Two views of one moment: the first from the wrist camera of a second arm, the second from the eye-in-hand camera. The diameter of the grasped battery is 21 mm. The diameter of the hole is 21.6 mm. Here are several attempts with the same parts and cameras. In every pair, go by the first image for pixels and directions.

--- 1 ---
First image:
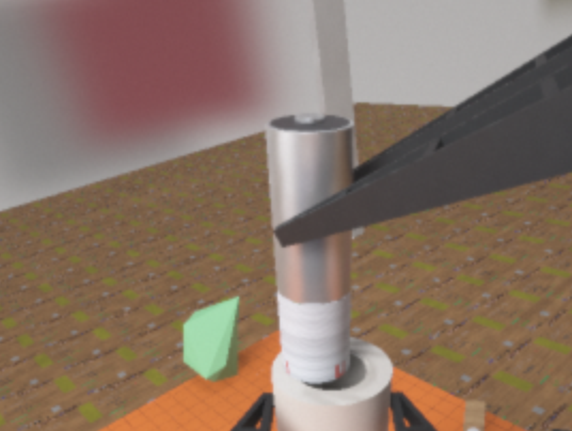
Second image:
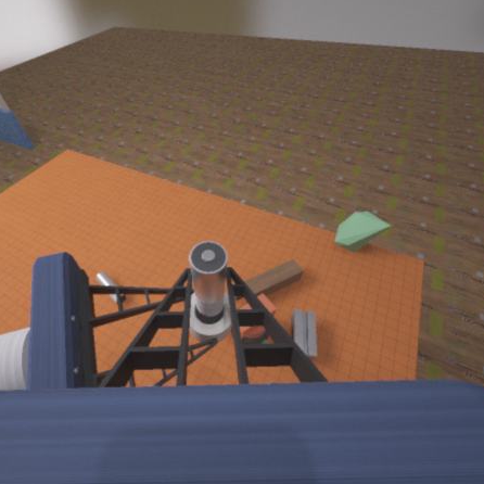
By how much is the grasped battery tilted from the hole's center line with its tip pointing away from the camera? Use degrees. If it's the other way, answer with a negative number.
0
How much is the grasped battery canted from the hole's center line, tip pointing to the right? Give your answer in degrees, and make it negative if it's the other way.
0
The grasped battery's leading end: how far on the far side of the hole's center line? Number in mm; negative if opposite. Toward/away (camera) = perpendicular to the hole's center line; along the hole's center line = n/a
2
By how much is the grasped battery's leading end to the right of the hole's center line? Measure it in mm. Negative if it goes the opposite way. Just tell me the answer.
-5
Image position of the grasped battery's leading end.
(316,363)
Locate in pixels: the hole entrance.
(332,367)

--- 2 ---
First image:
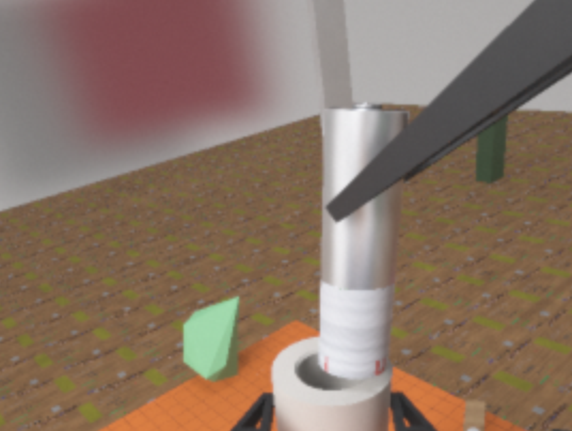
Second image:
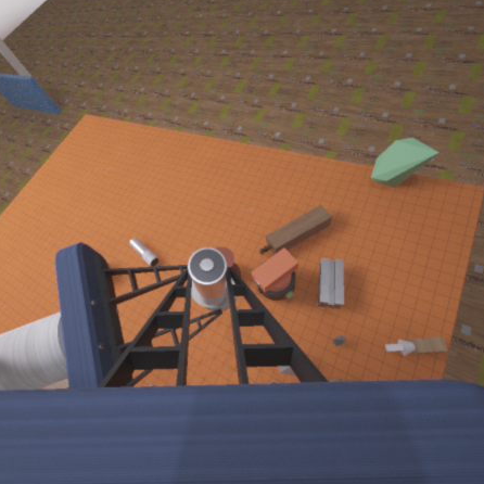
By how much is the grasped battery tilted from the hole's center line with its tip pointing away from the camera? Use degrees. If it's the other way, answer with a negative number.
-9
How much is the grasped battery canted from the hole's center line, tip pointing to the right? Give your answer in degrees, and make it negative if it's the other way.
-2
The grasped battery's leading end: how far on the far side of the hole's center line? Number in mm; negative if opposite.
-1
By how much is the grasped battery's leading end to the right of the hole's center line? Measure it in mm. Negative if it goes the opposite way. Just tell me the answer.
7
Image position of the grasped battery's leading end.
(353,363)
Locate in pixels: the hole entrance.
(332,367)

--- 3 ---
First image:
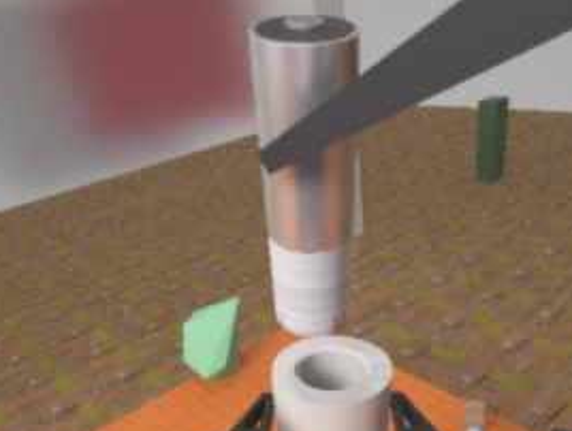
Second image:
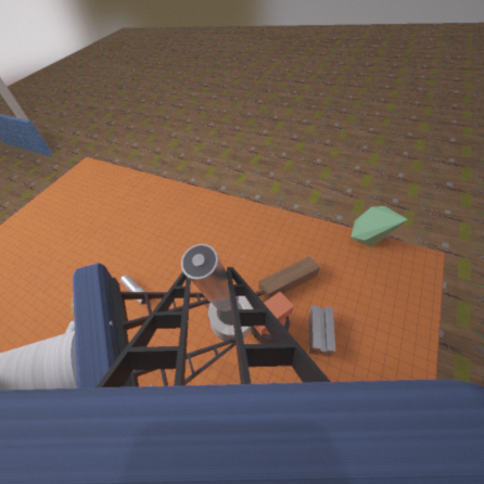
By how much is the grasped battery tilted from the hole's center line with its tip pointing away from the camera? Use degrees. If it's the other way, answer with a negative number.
11
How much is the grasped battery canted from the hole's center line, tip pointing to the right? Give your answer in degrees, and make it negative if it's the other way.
0
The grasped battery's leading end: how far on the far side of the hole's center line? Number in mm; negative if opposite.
-2
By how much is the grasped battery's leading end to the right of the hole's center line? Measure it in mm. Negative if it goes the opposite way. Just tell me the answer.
-5
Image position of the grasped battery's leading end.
(313,312)
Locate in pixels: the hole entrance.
(332,367)
